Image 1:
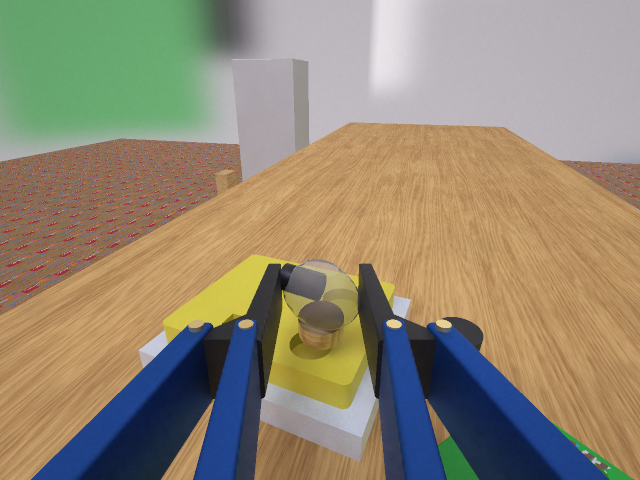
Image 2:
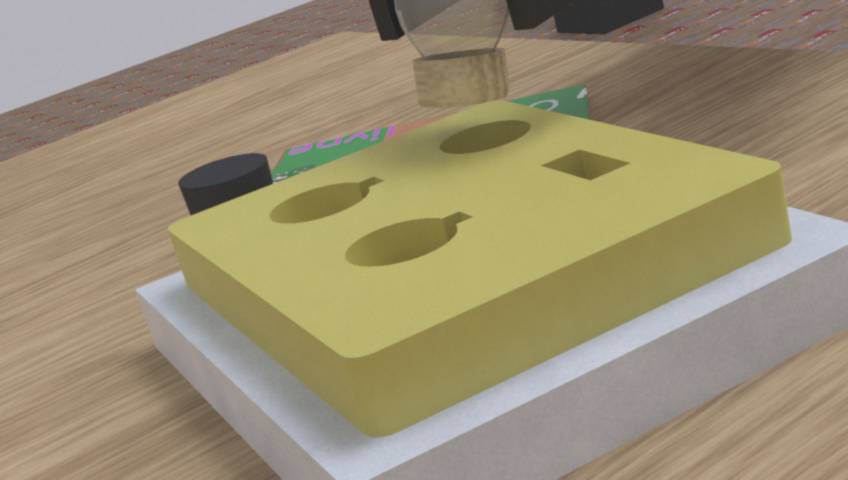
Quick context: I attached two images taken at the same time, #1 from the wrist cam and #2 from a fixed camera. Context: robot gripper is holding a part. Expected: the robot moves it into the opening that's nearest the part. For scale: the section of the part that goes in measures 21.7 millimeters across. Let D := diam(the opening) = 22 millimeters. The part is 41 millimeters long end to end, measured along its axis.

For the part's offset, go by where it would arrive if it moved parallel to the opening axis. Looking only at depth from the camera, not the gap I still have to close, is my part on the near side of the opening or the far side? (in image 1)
It's on the near side.

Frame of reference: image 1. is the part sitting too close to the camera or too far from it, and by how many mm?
too close to the camera, 2 mm

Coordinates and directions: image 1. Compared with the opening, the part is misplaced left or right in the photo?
Right

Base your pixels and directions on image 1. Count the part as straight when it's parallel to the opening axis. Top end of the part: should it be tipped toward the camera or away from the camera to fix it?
away
